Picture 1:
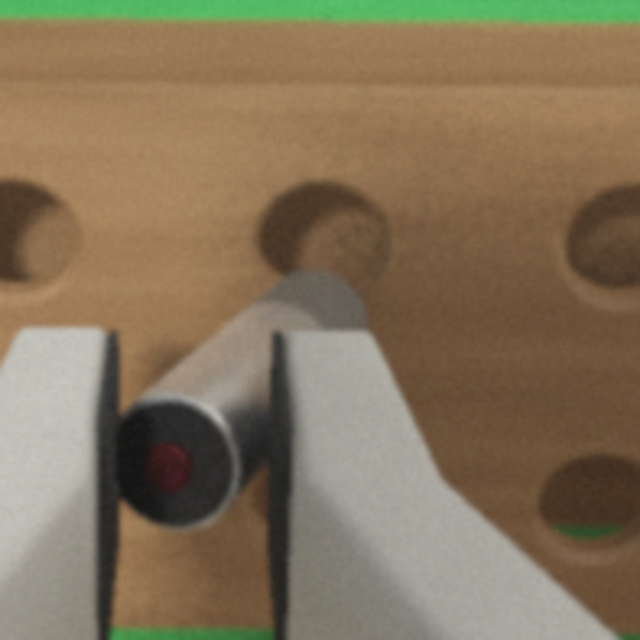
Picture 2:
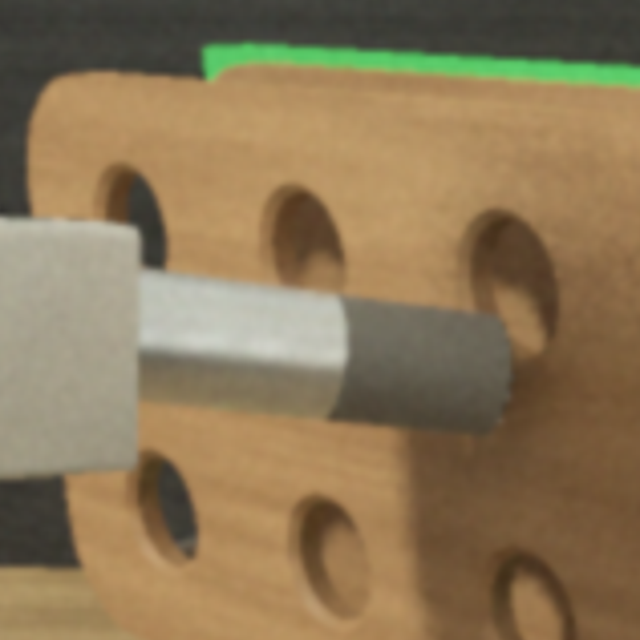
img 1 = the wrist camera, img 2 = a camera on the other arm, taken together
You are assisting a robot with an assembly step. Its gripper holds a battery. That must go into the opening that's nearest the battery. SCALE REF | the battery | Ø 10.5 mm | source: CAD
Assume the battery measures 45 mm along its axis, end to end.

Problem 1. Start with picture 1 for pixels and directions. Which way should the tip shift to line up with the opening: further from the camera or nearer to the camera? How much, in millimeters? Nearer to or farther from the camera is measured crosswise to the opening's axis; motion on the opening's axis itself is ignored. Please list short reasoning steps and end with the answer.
Picture 1: tip at (315, 321), opening at (320, 245)
Picture 2: tip at (490, 376), opening at (505, 289)
Let g be the gap along the axis, d the offset away from picture 1's camera, and s the offset to the right in picture 1
s ≈ -1.5 mm
In picture 1 it looks 7.2 mm out along the axis: 0.43 g + 0.9 d + 0.01 s = 7.2
In picture 2 it looks 2.6 mm out along the axis: 0.79 g + 0.02 d - 0.62 s = 2.6
Solving: g = 1.9 mm, d = 7.1 mm
Answer: nearer, 7.1 mm
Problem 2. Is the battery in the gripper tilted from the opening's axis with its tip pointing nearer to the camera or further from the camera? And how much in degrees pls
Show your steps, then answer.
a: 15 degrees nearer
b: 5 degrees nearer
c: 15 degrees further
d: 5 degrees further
Tip at (315, 321)
30 mm back along its center line: (226, 410)
If it were straight, that would be at (337, 494)
The difference has a component of 83.7 px nearer to the camera
At about 10.64 px/mm, that's 83.7 / 10.64 = 7.9 mm
Its back end leans asin(7.9 / 30) = 15° that way, so its tip points further from the camera
Answer: c
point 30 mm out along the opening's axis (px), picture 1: (344, 405)
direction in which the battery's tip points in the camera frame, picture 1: [0.31, -0.18, 0.93]
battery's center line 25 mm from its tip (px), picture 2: (193, 341)
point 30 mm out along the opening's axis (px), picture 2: (192, 339)
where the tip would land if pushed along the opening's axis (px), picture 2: (508, 372)
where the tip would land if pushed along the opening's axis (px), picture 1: (314, 312)
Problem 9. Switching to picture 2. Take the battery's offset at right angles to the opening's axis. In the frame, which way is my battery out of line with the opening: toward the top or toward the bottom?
bottom
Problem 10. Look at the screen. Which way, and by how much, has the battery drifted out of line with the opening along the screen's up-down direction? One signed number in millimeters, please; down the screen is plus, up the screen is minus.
+6.9 mm
